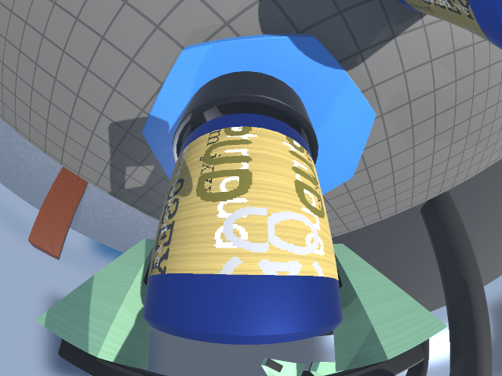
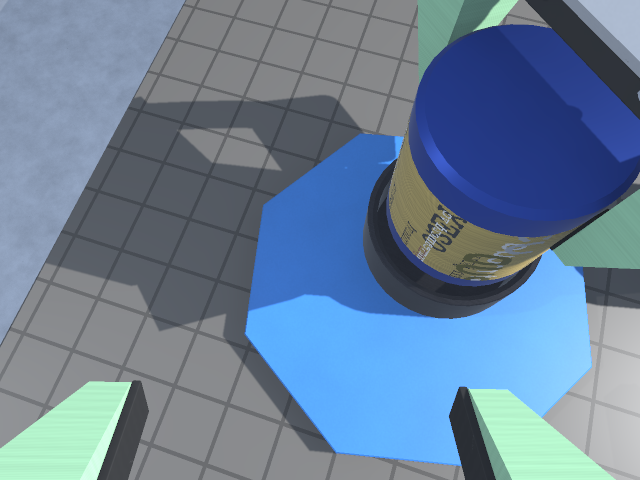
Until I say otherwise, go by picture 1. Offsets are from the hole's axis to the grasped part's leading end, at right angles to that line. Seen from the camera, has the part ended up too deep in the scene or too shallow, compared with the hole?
Too shallow

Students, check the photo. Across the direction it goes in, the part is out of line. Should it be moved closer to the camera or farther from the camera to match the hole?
Farther

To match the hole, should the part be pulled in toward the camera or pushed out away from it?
Pushed out
